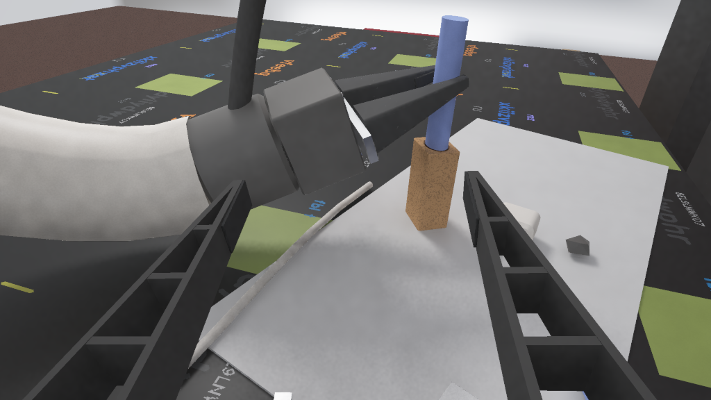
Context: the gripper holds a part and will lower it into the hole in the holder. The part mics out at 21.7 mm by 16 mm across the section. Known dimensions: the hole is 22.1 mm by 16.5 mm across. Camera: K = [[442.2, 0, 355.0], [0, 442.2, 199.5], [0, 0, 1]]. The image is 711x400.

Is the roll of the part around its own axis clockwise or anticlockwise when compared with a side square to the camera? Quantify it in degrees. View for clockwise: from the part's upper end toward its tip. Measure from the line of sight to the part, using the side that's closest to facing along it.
26.7° anticlockwise
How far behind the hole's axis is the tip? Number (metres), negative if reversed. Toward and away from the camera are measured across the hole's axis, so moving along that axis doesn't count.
0.0000
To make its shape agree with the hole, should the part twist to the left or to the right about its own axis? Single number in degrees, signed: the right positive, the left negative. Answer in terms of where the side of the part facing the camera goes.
0.0
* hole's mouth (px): [436, 144]
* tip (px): [436, 144]
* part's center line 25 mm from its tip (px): [441, 112]
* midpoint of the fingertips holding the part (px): [457, 74]
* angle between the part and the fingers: 109.0°
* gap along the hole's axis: 0.0002 m
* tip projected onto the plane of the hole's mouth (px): [436, 144]
